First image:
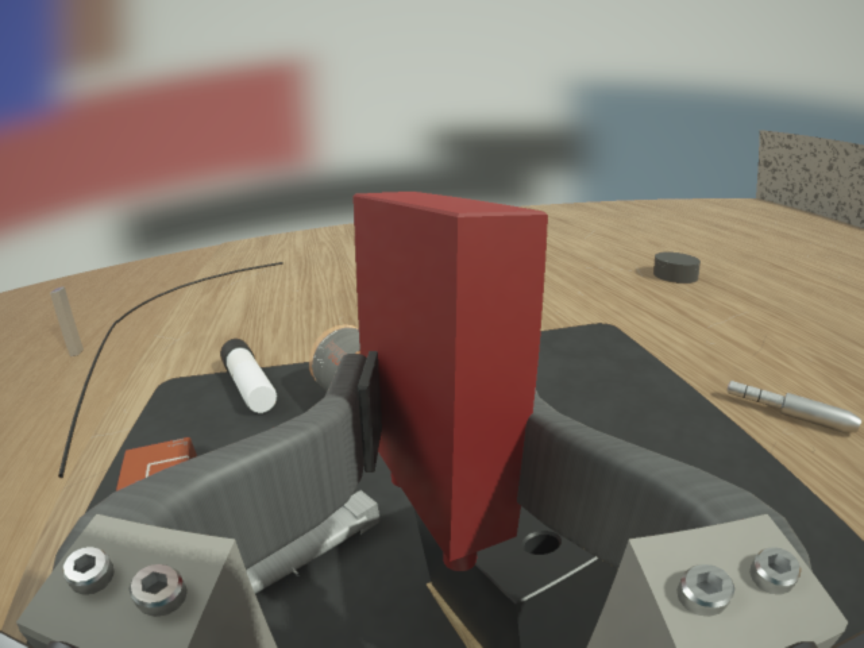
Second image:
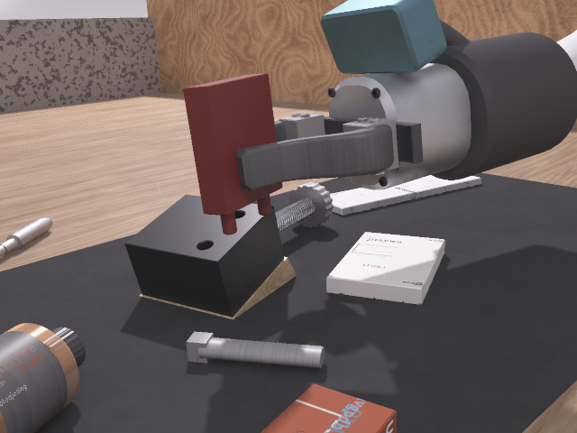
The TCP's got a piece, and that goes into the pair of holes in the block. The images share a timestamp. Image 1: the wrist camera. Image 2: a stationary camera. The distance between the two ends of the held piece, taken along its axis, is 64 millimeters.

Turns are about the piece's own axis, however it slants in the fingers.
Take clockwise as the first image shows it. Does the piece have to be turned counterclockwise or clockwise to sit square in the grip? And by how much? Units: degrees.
Clockwise, 25°
